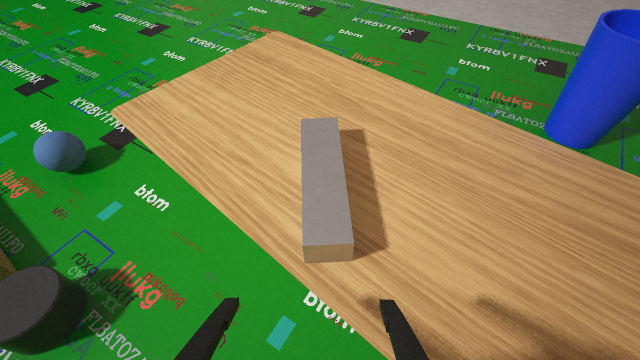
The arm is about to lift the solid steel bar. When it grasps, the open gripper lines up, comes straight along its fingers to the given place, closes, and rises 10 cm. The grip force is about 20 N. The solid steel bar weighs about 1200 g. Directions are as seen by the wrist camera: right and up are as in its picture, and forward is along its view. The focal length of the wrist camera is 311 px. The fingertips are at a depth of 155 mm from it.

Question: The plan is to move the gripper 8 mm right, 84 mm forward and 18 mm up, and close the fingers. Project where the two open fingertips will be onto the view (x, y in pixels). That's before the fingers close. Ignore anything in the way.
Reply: (277, 236) and (368, 236)

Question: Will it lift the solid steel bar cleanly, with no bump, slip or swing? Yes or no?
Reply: No
